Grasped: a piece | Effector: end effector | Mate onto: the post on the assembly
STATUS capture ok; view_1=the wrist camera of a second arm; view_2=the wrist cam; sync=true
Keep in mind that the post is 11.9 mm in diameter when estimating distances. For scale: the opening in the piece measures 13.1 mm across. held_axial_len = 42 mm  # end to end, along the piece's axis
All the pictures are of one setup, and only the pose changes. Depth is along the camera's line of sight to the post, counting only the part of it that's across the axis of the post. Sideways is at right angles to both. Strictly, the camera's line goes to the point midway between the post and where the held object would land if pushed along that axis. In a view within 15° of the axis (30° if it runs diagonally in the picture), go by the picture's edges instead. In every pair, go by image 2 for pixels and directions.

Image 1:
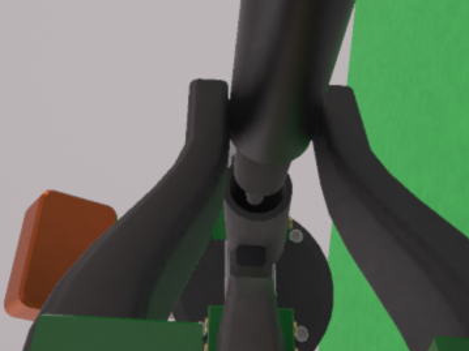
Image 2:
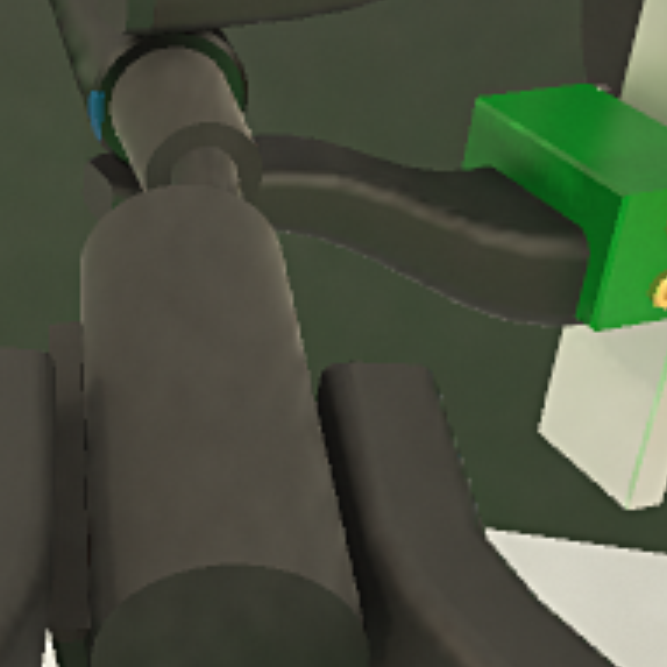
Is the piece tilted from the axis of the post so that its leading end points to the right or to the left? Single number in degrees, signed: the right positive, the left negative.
8
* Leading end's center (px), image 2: [180, 268]
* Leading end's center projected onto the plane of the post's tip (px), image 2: [171, 246]

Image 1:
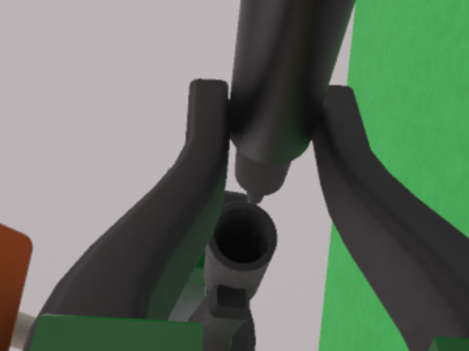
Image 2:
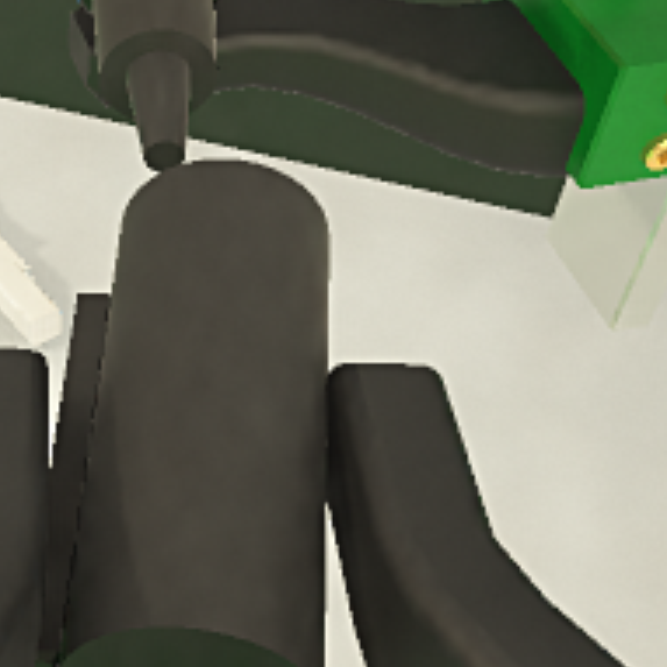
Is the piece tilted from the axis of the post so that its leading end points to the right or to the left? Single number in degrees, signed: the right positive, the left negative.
7
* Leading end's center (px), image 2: [223, 233]
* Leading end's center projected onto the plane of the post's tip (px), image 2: [213, 142]
